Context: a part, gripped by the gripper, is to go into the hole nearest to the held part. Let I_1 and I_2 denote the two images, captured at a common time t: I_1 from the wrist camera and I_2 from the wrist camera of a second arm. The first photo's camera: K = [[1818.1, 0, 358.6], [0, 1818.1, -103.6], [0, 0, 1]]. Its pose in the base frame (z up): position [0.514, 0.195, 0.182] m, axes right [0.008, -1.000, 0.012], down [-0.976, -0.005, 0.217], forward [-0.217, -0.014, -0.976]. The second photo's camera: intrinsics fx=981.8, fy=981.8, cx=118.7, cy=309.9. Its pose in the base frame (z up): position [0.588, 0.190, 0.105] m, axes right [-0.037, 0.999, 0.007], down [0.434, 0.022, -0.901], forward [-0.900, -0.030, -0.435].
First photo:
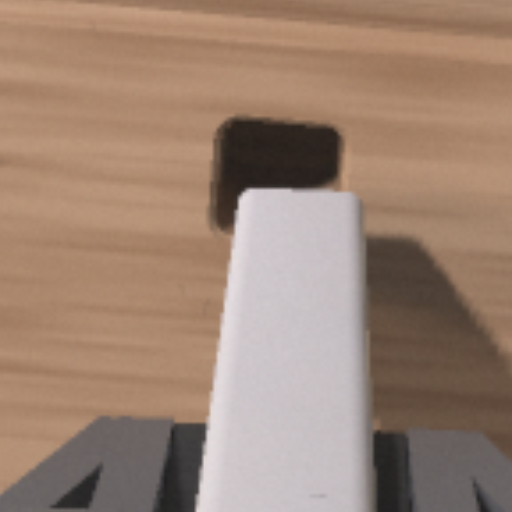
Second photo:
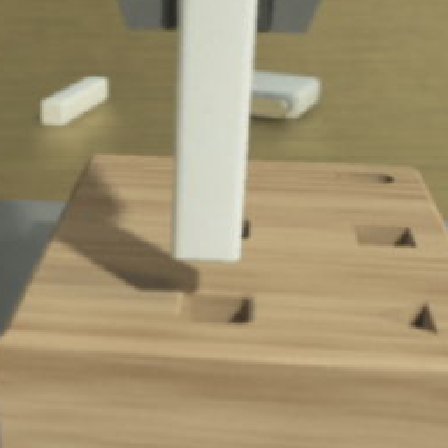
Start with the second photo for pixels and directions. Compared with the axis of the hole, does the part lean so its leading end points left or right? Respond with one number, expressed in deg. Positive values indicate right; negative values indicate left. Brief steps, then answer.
Leading end at [204, 250]
30 mm back along its center line: [215, 34]
If it were straight, that would be at [215, 34]
The difference has a component of 0.0 px left
At about 7.78 px/mm, that's 0.0 / 7.78 = 0.0 mm
Its tail end leans asin(0.0 / 30) = 0° that way
Answer: 0
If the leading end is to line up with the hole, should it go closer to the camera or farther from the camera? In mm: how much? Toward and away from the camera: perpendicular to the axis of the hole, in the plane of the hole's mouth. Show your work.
The second photo: leading end at [204, 250], hole at [215, 305]
The first photo: leading end at [299, 246], hole at [279, 184]
Let g be the gap along the axis, d the offset away from the second photo's camera, and s the offset to the right in the second photo
s ≈ -1.9 mm
In the second photo it looks 7.8 mm out along the axis: 0.9 g + 0.43 d = 7.8
In the first photo it looks 4.5 mm out along the axis: 0.37 g + 0.93 d + 0.01 s = 4.5
Solving: g = 7.8 mm, d = 1.7 mm
Answer: 1.7 mm closer
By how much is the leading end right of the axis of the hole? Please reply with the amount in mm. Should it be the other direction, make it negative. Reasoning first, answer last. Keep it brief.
Leading end at [204, 250], hole at [215, 305]
Gap along the axis ≈ 7.7 mm
Pushed straight in, it lands at [202, 299]
Its miss has a component of 13.0 px left
Scale that way ≈ 6.93 px/mm
Offset = 13.0 / 6.93 = 1.9 mm
Answer: -1.9
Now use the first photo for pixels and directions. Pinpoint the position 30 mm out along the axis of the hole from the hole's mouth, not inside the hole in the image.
[265, 357]
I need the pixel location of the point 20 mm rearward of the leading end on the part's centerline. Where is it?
[293, 369]
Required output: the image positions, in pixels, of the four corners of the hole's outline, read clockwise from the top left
[222, 120], [346, 131], [335, 246], [213, 236]
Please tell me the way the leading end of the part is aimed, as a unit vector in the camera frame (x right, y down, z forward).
[-0.01, -0.22, 0.98]
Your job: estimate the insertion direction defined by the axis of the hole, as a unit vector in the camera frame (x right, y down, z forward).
[-0.01, -0.22, 0.98]
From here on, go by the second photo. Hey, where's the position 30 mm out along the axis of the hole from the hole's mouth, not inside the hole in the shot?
[226, 98]
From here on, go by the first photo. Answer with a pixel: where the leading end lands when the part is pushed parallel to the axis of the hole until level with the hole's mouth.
[301, 207]
